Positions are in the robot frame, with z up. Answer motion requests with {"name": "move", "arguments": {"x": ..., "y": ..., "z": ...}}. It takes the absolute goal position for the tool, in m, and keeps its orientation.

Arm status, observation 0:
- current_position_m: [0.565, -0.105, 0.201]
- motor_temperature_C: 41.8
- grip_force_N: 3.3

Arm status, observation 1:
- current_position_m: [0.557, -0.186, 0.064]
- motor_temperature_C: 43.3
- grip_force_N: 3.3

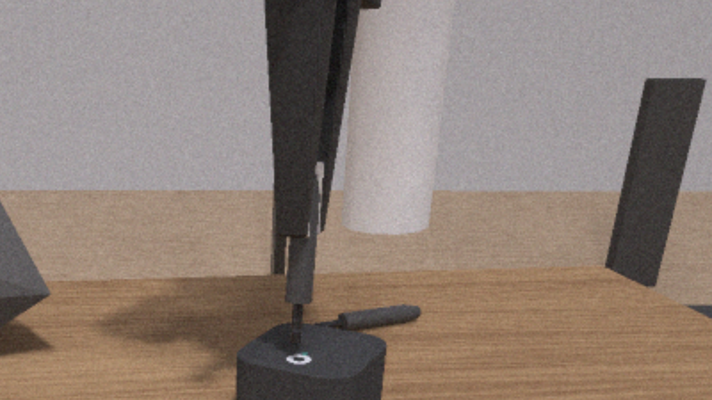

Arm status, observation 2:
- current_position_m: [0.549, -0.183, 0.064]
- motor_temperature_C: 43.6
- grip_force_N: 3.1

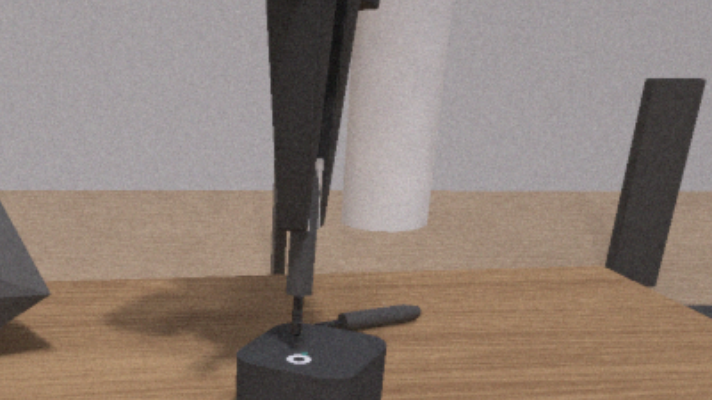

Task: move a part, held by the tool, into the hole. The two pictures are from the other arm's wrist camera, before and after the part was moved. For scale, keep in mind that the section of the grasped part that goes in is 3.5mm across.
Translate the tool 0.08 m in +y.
{"name": "move", "arguments": {"x": 0.549, "y": -0.103, "z": 0.064}}
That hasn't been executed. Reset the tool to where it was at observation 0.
{"name": "move", "arguments": {"x": 0.565, "y": -0.105, "z": 0.201}}
